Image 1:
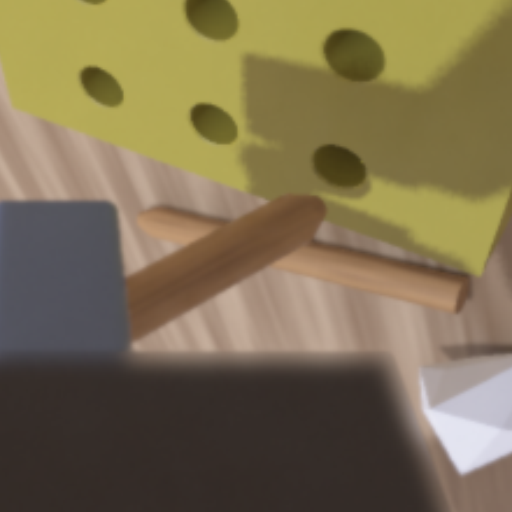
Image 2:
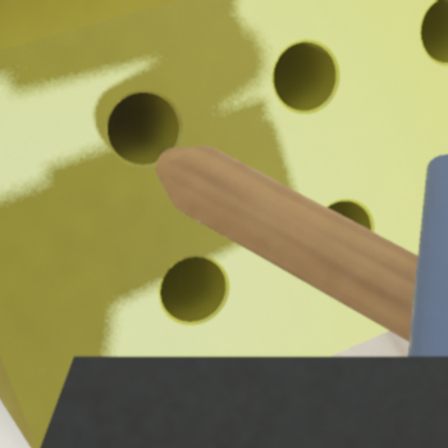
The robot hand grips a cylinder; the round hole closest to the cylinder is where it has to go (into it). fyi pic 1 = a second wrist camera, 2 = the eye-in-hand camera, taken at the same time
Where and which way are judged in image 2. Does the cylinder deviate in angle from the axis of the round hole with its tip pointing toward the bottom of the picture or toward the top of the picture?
Up

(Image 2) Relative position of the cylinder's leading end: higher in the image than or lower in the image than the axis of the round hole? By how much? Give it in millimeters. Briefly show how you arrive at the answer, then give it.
Tip at (169, 164), round hole at (144, 129)
Gap along the axis ≈ 6.9 mm
Pushed straight in, it lands at (141, 146)
Its miss has a component of 16.5 px toward the bottom of the picture
Scale that way ≈ 12.18 px/mm
Offset = 16.5 / 12.18 = 1.4 mm
Final answer: Lower, 1.4 mm

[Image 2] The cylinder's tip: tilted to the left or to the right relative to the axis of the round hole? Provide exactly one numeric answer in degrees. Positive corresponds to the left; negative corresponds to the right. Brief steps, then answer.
Tip at (169, 164)
20 mm back along its center line: (356, 267)
If it were straight, that would be at (271, 230)
The difference has a component of 93.1 px to the right
At about 13.77 px/mm, that's 93.1 / 13.77 = 6.8 mm
Its rear end leans asin(6.8 / 20) = 20° that way, so its tip points to the left
Final answer: +20
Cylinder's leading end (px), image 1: (316, 207)
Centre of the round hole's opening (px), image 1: (338, 167)
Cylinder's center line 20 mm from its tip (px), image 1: (172, 286)
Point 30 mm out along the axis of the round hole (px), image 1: (199, 386)
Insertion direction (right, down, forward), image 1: [0.54, -0.75, 0.38]
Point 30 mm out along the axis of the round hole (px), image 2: (295, 220)
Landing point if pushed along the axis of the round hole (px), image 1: (345, 161)

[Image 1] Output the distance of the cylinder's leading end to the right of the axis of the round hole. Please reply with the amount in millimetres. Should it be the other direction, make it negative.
+0.3

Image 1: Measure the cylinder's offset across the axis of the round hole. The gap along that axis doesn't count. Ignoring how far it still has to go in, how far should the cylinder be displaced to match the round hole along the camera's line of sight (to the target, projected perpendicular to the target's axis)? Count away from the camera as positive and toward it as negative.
+1.4 mm
